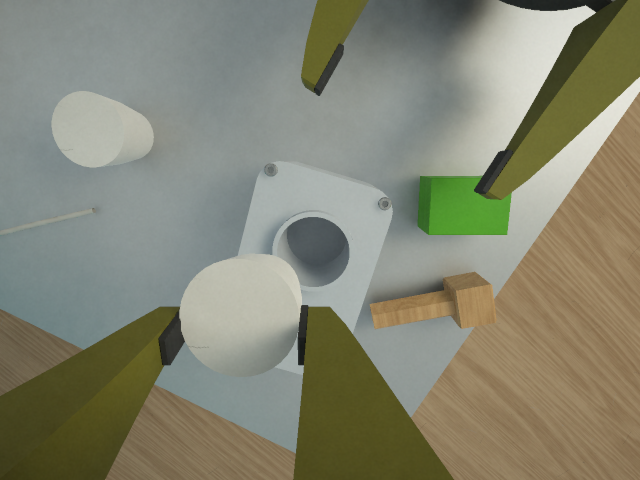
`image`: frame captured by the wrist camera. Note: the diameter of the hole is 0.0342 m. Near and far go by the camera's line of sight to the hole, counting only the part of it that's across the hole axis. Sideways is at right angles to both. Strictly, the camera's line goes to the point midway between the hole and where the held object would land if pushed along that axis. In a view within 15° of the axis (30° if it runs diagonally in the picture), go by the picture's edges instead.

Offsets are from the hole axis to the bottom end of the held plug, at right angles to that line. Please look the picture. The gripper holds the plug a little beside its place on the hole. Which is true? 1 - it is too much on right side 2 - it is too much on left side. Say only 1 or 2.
2

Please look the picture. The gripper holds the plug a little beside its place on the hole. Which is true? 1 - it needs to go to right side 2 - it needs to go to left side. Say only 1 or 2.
1

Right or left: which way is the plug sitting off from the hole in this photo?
left

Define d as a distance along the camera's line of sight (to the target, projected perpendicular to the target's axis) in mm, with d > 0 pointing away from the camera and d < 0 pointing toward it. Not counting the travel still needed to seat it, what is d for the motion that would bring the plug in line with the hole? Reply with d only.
-13.5

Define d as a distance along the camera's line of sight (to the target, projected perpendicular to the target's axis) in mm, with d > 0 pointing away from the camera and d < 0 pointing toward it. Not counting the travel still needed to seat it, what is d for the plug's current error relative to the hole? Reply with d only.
13.5

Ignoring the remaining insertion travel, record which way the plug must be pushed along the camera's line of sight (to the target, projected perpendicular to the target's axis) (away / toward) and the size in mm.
Toward, 13.5 mm

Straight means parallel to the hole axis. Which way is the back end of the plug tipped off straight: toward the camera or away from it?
The back end is tipped toward the camera.

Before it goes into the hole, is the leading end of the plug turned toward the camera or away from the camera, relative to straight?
away

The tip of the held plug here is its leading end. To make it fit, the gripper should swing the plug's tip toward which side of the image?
Left

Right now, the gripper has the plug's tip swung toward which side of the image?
Right

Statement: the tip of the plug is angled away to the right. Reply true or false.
true
